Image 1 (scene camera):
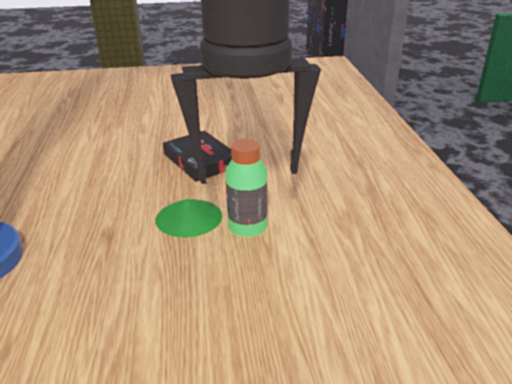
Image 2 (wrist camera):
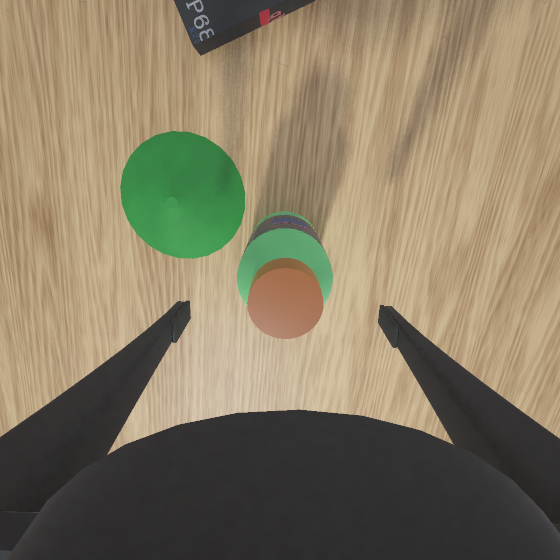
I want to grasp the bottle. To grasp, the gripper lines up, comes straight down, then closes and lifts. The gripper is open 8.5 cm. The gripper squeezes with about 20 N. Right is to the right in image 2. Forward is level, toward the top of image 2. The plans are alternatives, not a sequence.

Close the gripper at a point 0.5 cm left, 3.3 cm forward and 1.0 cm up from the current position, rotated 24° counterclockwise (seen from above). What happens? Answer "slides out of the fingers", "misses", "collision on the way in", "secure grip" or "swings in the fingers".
slides out of the fingers

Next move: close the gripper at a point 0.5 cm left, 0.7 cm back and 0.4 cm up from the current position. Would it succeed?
No.

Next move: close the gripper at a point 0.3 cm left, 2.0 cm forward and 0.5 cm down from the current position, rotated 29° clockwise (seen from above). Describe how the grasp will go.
It's held firmly, and lifts cleanly.

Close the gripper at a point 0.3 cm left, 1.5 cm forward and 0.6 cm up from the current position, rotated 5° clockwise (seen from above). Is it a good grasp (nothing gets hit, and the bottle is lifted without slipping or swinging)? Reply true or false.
true

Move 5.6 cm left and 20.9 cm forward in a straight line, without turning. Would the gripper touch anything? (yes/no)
no

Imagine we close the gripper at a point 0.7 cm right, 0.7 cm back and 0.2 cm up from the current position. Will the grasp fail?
Yes

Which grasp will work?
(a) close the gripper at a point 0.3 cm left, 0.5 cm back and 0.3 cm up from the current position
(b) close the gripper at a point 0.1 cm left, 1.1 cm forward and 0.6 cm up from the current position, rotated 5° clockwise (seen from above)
(b)

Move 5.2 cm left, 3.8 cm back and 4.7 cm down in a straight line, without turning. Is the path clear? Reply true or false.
true

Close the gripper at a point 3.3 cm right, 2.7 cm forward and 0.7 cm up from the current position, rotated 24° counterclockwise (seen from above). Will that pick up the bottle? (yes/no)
no

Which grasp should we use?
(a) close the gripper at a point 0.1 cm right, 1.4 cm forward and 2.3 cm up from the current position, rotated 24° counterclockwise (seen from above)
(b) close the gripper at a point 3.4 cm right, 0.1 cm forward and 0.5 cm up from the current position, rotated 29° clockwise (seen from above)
(a)

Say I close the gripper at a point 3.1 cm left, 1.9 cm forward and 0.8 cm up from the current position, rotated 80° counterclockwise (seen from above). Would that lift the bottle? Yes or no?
No

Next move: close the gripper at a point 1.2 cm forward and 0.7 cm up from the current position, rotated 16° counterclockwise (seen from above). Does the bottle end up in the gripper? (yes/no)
yes

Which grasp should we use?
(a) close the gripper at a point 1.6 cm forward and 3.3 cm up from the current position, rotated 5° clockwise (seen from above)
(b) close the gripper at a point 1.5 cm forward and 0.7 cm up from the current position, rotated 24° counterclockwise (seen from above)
(b)

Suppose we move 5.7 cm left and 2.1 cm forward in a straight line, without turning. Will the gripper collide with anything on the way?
Yes
